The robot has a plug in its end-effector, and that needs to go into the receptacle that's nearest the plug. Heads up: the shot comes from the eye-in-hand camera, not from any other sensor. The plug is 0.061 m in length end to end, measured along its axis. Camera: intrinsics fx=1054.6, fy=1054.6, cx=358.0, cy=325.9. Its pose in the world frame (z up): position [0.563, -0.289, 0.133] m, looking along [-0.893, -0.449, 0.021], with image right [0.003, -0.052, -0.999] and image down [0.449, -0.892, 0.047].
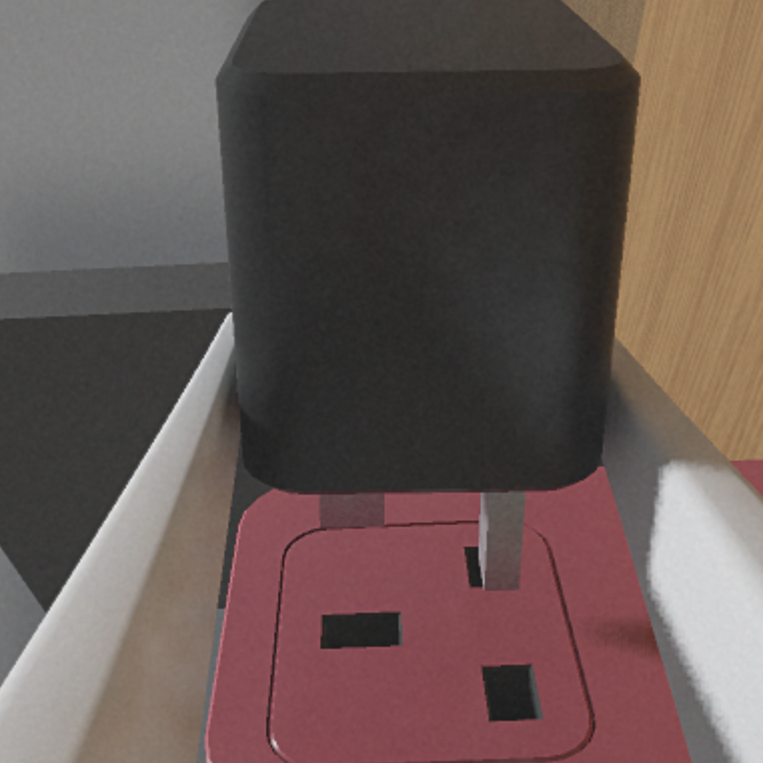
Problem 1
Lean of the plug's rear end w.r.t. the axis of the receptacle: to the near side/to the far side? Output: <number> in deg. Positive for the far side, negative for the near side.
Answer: +1
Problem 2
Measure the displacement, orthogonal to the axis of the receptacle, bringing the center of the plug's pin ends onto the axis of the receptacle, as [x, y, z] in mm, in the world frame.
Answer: [8.3, 0.0, -0.6]
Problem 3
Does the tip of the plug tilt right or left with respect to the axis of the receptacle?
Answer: left
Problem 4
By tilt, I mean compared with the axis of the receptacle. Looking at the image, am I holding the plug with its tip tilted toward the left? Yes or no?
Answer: Yes
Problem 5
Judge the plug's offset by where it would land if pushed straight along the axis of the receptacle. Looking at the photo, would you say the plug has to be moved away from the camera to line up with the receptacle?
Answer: No
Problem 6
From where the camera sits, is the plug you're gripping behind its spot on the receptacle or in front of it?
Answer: Behind
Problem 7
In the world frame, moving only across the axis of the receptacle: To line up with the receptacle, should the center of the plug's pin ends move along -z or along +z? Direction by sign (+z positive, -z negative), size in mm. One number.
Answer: -1
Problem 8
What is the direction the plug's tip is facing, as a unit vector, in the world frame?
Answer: [0.01, -1.00, 0.04]
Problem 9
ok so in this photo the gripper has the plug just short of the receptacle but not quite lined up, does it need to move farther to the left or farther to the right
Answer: farther to the right
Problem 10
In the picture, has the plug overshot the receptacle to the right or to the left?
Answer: It has overshot to the left.
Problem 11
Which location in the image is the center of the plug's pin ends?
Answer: [411, 519]
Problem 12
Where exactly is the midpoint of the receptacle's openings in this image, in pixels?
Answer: [422, 627]
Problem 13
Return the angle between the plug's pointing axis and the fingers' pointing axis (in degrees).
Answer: 91
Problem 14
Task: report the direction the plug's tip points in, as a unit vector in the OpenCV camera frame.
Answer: [0.01, 0.90, 0.44]
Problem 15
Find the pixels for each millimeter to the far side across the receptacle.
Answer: 5.7
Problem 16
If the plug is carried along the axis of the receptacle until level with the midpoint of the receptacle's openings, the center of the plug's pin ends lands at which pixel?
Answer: [414, 582]
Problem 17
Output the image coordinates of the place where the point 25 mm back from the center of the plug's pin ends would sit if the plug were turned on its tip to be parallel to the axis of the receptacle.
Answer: [405, 344]
